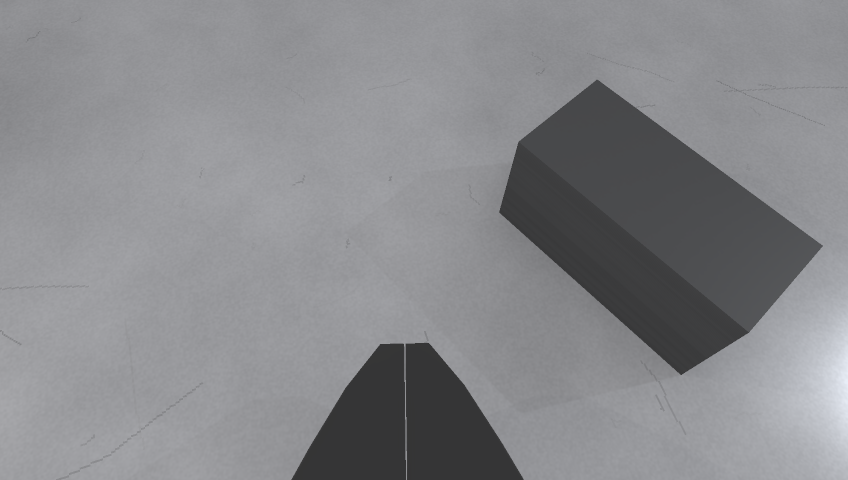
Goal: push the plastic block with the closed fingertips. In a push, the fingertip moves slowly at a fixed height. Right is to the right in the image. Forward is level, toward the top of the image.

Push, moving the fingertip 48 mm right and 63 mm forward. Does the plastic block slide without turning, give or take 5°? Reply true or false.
false

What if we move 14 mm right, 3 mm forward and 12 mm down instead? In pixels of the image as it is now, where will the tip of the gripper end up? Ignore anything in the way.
[471, 376]

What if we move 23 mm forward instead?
[406, 268]

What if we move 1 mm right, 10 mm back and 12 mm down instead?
[409, 441]
